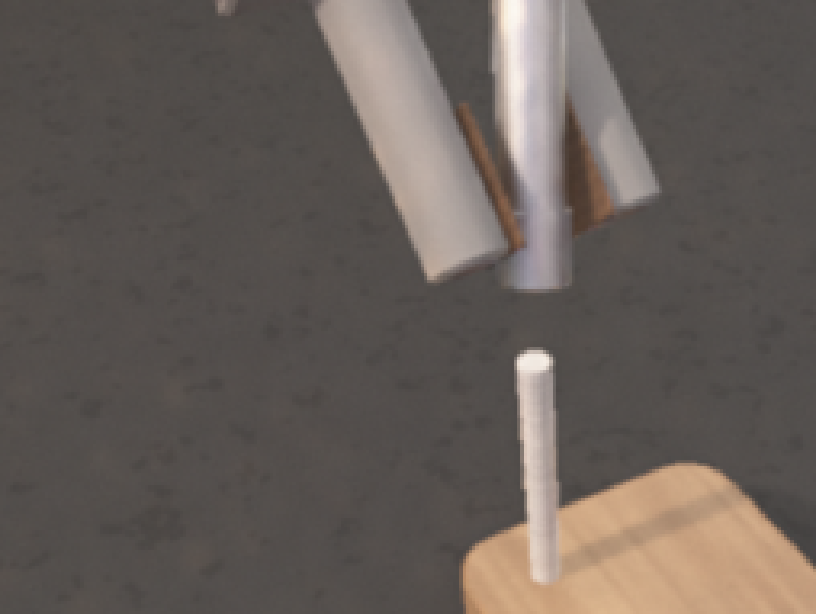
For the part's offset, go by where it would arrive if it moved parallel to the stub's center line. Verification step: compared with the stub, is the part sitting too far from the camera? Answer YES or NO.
YES
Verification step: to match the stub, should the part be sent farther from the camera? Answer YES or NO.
NO
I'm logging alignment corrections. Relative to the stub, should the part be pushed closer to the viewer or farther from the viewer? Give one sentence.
It should be pushed closer to the viewer.
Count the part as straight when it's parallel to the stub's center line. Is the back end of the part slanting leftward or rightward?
It slants rightward.
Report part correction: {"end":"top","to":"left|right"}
{"end":"top","to":"left"}
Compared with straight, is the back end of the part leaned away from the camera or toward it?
Away from the camera
